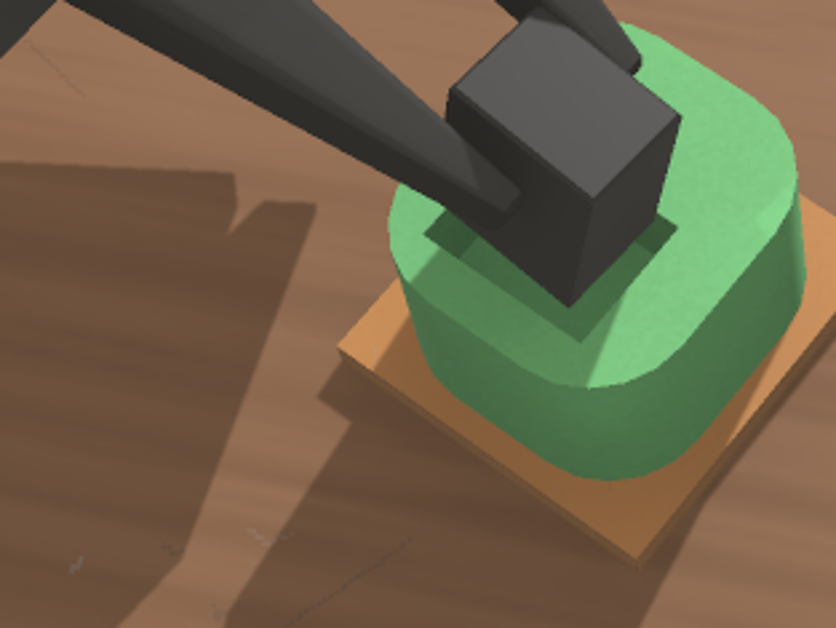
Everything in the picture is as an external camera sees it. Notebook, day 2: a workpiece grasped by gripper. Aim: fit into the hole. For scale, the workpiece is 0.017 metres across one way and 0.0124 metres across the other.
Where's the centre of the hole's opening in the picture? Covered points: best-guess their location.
(550, 231)
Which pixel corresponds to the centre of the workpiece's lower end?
(542, 211)
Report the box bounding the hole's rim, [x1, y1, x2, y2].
[422, 122, 679, 343]
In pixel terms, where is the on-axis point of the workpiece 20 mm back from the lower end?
(565, 107)
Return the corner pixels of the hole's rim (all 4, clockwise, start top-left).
(521, 122), (679, 227), (580, 343), (422, 234)
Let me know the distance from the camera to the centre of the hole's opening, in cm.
33.2 cm
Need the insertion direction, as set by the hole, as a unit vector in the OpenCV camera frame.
[0.04, 0.58, 0.81]
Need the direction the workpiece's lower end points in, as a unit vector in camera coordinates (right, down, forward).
[-0.17, 0.57, 0.80]
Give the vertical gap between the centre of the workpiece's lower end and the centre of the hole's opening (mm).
4 mm
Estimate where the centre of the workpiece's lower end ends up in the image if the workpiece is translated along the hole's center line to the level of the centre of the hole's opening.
(546, 228)
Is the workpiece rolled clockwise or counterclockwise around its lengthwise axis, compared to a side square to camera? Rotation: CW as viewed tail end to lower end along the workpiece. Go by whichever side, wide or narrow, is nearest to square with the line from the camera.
Clockwise
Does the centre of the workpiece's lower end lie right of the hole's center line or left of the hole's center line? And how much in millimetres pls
0 mm
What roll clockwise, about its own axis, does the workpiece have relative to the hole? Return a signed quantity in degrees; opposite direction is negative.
1
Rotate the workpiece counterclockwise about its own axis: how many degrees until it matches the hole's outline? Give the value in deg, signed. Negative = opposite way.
1
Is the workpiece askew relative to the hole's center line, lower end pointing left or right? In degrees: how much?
Left, 11 degrees
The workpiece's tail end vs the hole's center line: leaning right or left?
Right
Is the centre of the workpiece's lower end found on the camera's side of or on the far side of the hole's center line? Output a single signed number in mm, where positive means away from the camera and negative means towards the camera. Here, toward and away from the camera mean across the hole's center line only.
0
